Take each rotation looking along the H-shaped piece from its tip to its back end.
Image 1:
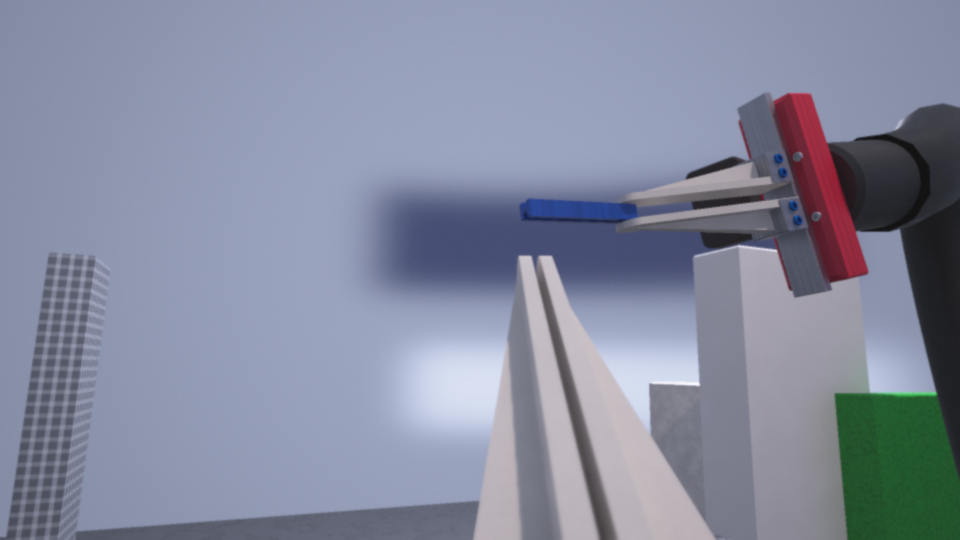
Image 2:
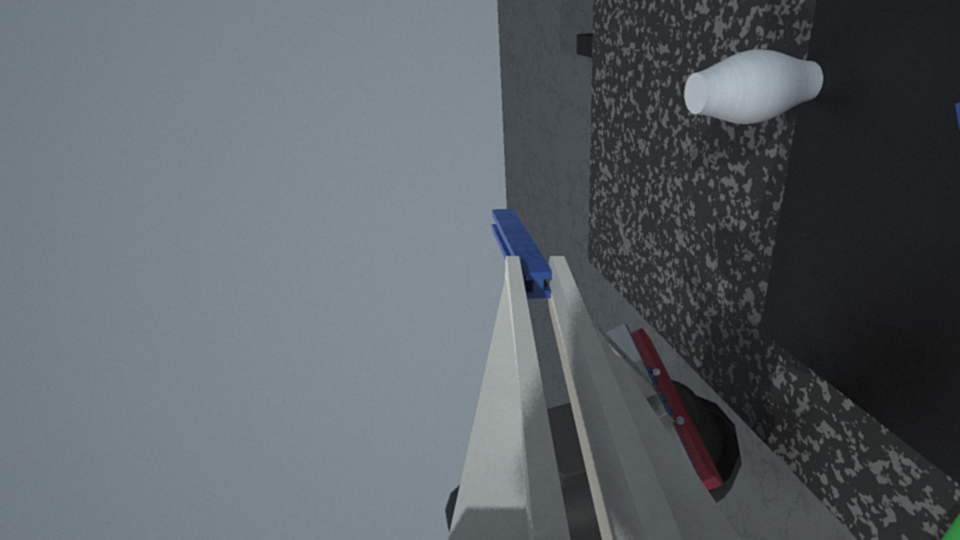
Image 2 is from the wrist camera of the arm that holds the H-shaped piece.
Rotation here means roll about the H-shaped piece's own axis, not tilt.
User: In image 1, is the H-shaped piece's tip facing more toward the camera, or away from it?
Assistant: Toward
